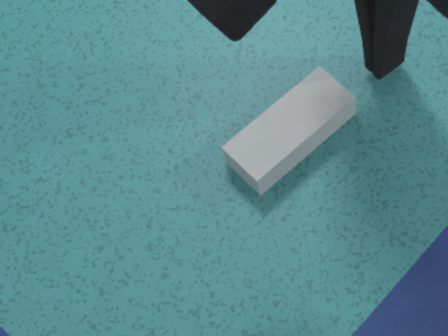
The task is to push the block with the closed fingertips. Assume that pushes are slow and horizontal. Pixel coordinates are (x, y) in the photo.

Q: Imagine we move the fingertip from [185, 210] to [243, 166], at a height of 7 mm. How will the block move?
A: It slides along with almost no turn.
